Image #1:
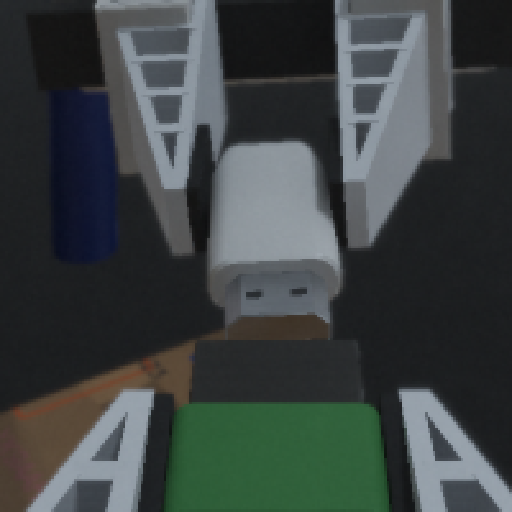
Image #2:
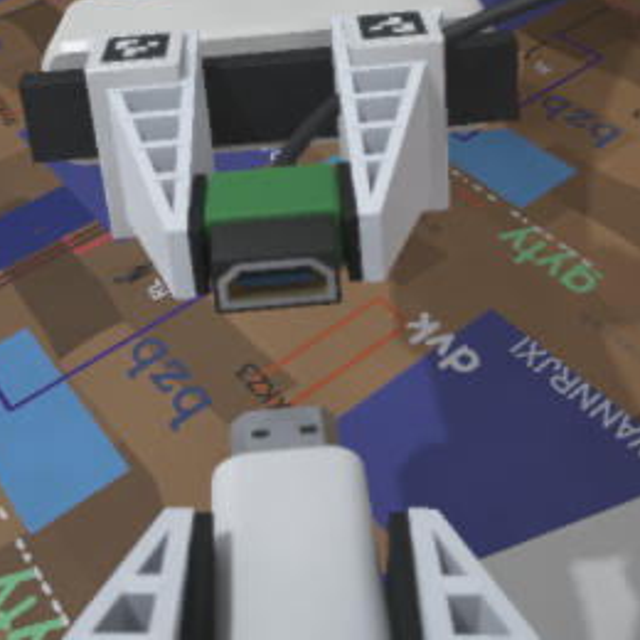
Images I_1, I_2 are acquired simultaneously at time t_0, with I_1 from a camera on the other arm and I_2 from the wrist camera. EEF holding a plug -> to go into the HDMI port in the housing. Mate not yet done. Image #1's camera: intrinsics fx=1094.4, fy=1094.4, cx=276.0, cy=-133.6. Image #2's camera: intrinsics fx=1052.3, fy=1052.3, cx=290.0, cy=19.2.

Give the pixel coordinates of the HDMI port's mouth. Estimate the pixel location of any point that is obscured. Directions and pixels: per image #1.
(276,372)
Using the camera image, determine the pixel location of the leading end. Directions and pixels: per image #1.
(278,328)
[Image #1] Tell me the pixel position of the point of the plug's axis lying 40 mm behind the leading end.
(267,166)
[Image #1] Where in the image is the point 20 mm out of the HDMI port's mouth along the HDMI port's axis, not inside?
(276,257)
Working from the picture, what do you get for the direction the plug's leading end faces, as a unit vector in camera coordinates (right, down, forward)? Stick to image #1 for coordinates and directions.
[0.04, 0.28, -0.96]
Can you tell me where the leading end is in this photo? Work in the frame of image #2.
(283,420)
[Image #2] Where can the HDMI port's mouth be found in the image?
(276,283)
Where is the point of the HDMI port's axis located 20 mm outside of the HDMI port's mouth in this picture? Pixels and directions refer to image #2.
(279,375)
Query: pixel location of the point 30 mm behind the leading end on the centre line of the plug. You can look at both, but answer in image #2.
(302,629)
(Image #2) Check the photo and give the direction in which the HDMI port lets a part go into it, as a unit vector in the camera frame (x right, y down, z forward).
[-0.03, -0.36, 0.93]
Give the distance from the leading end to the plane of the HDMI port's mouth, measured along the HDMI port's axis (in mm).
17.6 mm
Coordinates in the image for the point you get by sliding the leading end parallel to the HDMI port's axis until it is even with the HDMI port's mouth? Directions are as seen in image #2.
(280,335)
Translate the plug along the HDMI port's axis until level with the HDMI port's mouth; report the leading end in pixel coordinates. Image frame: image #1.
(278,436)
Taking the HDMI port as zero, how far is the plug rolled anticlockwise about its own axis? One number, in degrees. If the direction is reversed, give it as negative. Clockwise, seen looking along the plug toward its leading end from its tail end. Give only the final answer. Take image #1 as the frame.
-2.0
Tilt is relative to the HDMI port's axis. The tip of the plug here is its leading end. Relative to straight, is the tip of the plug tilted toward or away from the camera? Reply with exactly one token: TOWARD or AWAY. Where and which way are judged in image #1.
TOWARD
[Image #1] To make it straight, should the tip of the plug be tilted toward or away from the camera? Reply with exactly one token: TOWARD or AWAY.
AWAY
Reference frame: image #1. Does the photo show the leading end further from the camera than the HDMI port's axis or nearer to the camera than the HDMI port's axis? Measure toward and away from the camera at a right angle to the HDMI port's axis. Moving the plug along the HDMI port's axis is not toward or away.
further
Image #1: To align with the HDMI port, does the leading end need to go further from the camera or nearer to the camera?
nearer
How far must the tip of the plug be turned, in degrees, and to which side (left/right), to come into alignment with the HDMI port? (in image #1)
2.4 degrees, left
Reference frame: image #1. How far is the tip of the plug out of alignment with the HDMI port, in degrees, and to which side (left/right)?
2.4 degrees, right
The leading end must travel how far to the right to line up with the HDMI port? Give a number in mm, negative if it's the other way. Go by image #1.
-0.2
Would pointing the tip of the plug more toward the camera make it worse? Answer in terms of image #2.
Yes
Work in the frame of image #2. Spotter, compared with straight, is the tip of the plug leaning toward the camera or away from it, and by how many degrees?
Toward the camera, 2.3°
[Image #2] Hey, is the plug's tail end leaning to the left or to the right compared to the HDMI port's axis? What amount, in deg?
right, 2.6°
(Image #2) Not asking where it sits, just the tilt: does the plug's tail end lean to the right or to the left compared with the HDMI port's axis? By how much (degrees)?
right, 2.6°
